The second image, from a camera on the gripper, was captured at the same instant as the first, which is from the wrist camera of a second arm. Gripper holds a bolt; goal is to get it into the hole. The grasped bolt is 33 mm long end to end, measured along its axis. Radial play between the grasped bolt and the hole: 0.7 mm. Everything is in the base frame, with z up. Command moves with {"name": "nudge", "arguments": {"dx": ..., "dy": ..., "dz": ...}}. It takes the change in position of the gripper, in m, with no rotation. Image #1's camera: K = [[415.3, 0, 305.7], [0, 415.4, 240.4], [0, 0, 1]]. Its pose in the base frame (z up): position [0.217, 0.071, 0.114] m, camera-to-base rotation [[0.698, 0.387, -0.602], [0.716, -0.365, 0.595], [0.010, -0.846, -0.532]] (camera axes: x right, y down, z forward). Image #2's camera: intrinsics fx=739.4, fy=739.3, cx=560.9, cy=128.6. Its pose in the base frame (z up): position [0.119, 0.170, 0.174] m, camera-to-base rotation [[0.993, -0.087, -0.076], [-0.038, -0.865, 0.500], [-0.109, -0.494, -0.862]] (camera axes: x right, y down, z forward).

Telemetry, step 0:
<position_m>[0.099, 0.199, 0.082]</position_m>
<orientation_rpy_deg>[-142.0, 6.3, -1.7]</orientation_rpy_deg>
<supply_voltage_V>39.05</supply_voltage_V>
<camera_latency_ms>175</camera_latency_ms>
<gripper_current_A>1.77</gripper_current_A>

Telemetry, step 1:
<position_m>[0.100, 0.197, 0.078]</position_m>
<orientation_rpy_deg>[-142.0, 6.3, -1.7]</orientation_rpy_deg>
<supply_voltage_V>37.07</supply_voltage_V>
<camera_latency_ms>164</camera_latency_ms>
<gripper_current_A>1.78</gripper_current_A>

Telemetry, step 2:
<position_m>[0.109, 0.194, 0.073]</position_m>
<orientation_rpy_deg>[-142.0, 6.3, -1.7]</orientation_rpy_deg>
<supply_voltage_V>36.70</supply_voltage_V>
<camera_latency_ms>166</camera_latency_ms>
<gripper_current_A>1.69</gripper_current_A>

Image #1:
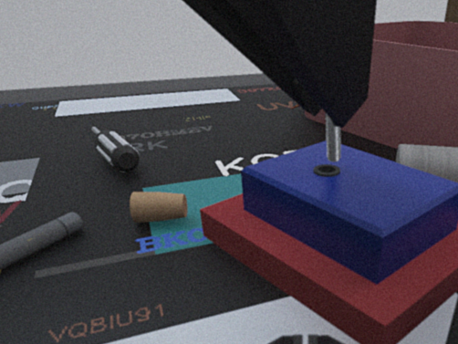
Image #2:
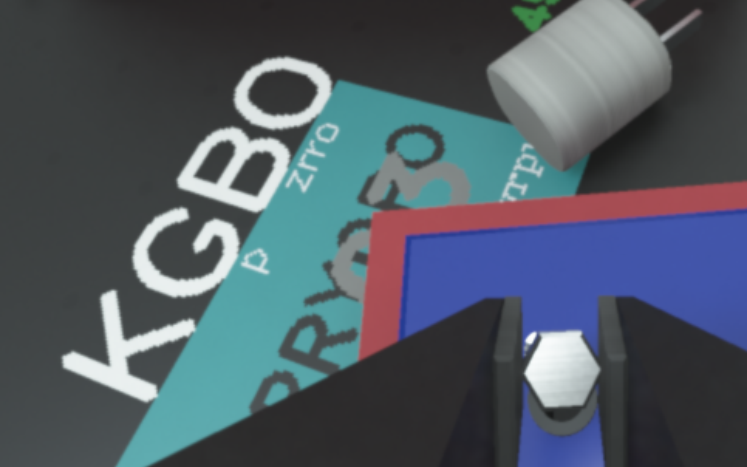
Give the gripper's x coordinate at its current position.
0.109
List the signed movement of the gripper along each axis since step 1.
[0.009, -0.003, -0.005]
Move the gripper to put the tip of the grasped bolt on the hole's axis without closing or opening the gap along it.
{"name": "nudge", "arguments": {"dx": 0.003, "dy": -0.007, "dz": 0.000}}
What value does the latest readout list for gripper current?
1.69 A
